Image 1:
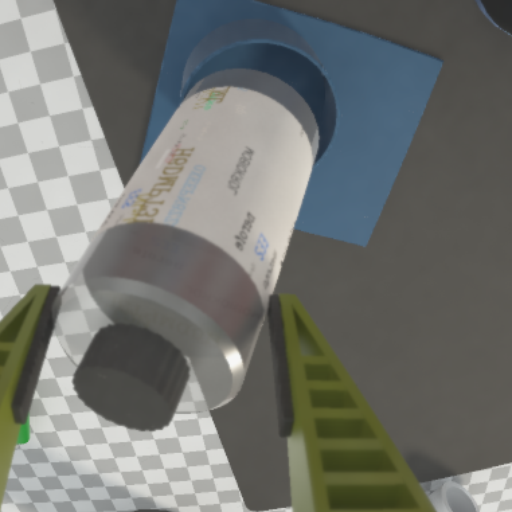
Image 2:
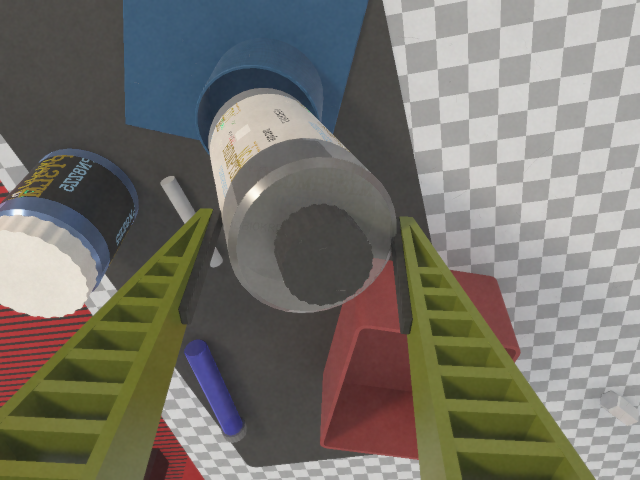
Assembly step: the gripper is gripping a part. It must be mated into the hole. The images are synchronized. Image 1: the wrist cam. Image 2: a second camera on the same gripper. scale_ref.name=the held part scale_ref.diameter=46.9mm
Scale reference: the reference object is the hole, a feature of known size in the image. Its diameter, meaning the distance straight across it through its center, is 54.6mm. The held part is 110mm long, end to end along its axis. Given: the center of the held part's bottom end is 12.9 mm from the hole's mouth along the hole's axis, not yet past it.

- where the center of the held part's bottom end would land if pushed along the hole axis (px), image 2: (266, 128)
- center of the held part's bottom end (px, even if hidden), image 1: (249, 128)
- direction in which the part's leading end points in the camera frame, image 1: [0.32, -0.73, 0.60]
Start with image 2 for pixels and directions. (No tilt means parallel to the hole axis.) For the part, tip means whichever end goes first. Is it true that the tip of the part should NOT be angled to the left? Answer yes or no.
yes
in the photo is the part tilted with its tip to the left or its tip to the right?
left
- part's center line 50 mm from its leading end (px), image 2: (284, 181)
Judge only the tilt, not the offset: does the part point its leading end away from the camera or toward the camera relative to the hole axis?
away
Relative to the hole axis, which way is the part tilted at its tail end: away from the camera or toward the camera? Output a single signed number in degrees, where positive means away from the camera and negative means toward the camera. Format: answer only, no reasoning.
-16
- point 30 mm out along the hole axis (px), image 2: (247, 161)
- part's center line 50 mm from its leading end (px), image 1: (205, 222)
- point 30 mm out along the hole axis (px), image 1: (266, 150)
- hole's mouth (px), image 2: (257, 127)
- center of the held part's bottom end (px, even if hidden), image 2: (263, 142)
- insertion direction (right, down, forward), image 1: [0.04, -0.63, 0.78]
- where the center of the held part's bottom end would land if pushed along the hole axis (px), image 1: (247, 115)
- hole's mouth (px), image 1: (259, 117)
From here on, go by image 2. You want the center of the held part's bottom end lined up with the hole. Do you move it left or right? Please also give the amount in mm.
left, 4 mm
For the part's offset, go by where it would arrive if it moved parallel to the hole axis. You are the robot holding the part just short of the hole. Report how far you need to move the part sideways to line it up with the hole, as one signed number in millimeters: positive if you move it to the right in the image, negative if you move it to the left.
-4 mm
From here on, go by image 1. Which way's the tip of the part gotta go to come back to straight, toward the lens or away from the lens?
Away
